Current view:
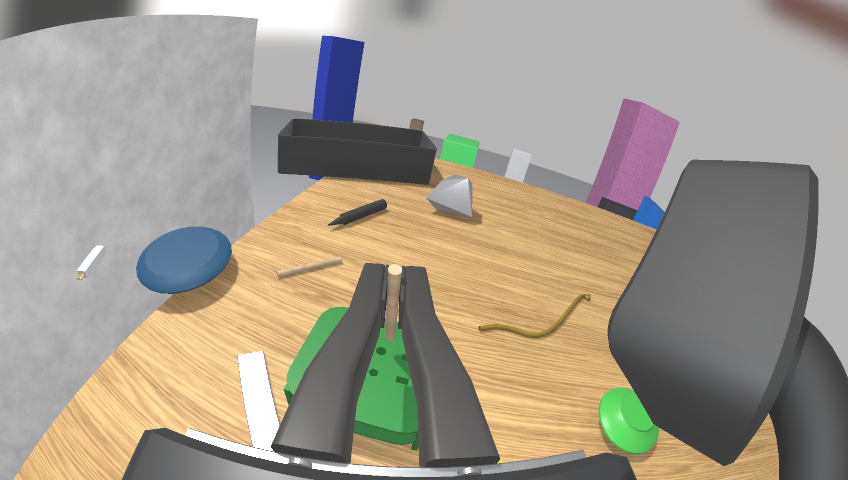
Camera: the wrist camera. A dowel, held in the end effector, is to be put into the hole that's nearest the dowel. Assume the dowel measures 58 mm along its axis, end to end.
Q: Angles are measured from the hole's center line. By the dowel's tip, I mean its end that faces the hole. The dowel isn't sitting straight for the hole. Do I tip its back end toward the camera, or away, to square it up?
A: Away

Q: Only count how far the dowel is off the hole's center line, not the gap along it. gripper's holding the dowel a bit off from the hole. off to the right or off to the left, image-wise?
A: to the right

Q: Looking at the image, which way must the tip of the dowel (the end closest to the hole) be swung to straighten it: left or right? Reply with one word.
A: left

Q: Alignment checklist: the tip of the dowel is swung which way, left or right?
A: right

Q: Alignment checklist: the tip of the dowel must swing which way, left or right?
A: left
